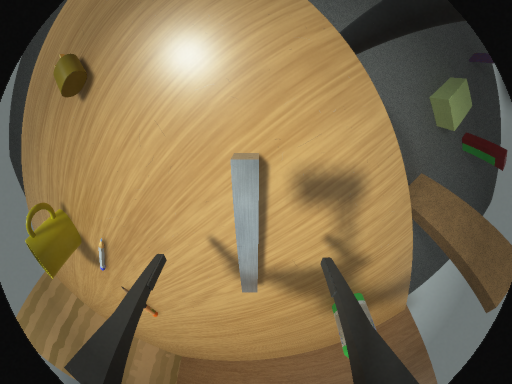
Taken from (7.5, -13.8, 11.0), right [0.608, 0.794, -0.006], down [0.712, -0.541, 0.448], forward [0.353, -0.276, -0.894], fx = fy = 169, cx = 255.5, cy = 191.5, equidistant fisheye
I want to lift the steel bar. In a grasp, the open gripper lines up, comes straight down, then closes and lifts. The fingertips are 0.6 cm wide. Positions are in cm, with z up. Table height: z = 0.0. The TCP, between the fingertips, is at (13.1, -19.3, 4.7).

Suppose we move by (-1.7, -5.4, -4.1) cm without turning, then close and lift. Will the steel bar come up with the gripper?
No

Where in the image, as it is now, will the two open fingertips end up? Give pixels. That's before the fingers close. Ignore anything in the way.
(143, 232) and (239, 240)

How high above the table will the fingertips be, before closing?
0.6 cm
